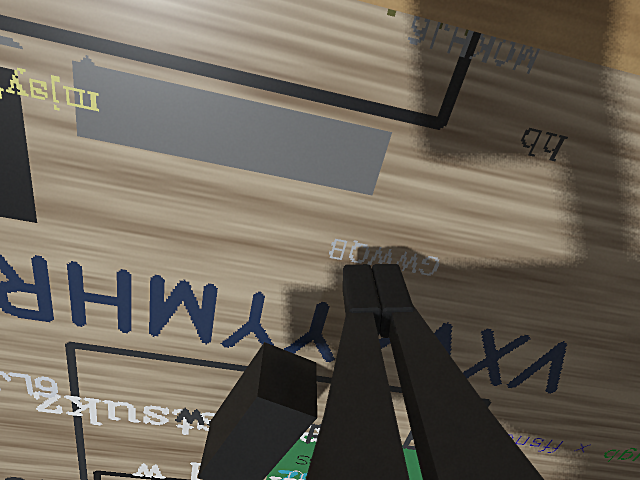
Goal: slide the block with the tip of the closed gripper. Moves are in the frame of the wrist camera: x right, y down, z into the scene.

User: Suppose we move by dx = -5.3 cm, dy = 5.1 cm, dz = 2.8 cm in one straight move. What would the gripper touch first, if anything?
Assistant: The block
